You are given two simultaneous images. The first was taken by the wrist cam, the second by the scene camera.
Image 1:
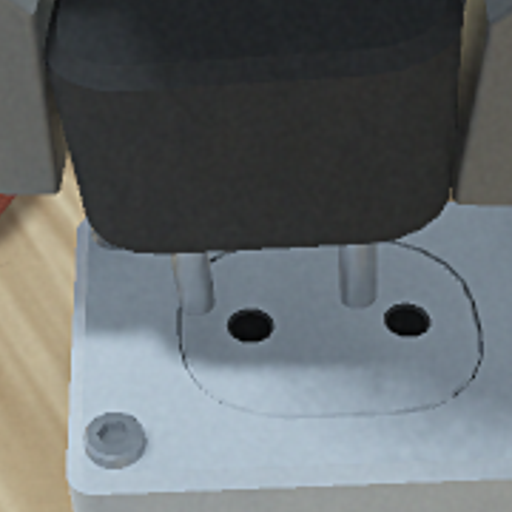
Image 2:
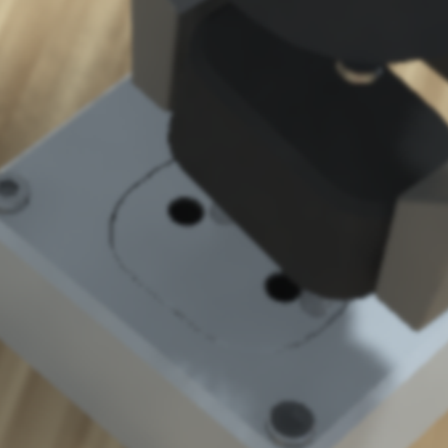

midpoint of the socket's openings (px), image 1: (329, 322)
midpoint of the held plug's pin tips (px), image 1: (277, 302)
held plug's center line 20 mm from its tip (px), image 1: (265, 168)
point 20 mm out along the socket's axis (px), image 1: (342, 193)
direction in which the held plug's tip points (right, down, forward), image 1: [0.10, 0.59, 0.80]
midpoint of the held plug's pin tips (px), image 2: (268, 260)
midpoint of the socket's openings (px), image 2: (234, 248)
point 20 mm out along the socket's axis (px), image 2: (247, 161)
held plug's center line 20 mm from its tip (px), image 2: (295, 180)
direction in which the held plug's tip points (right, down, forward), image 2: [-0.08, 0.61, 0.79]
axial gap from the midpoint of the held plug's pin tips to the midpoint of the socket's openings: 3.6 mm
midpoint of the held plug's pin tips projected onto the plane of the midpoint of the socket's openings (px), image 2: (265, 275)
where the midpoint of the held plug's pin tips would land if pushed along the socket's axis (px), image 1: (276, 323)
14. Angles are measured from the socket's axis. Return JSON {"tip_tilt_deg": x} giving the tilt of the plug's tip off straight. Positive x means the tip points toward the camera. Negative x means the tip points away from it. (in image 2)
{"tip_tilt_deg": -3}
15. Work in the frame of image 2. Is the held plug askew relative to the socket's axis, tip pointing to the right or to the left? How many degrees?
5° left
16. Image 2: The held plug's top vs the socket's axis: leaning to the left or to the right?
right
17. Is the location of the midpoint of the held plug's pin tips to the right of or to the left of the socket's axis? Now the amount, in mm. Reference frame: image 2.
5.1 mm right
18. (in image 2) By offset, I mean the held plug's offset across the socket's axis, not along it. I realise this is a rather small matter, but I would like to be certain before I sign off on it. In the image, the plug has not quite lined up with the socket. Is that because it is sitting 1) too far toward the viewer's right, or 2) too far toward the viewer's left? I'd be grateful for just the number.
1
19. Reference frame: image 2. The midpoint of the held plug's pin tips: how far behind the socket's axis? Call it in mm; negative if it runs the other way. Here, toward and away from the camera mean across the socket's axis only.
-3.8
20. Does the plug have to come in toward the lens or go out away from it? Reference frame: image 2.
out
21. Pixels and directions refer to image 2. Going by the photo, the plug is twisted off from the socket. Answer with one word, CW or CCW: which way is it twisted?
CW
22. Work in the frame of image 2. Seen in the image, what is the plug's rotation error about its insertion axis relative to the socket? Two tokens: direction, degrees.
clockwise 5
